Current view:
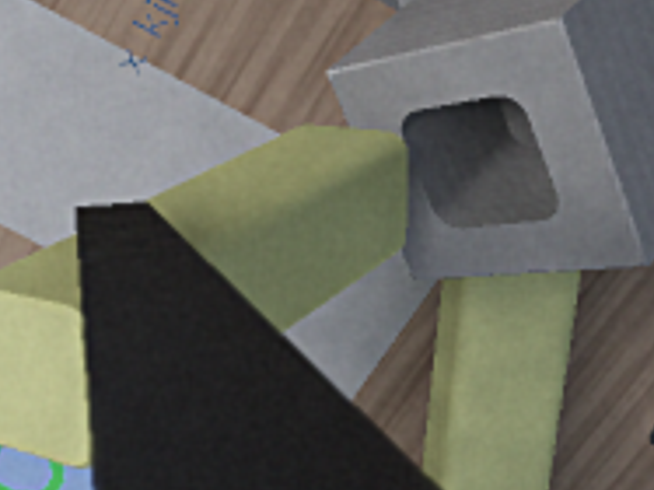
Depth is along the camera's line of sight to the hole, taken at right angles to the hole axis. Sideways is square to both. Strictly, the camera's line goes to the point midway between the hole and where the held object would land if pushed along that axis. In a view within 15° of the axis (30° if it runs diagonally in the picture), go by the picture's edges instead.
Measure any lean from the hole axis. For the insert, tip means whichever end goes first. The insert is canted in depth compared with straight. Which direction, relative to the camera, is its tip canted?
Away from the camera
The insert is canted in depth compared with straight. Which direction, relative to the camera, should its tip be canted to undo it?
Toward the camera
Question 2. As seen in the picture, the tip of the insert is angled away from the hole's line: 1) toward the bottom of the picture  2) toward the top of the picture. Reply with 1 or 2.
1
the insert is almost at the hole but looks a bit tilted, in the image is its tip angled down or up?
its tip is angled down.
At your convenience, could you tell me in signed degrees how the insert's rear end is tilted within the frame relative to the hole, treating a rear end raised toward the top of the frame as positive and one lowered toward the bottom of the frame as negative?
+6°
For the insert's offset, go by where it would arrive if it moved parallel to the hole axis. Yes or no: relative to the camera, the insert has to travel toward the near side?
Yes
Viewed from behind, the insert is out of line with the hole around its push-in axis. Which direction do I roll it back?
Counterclockwise
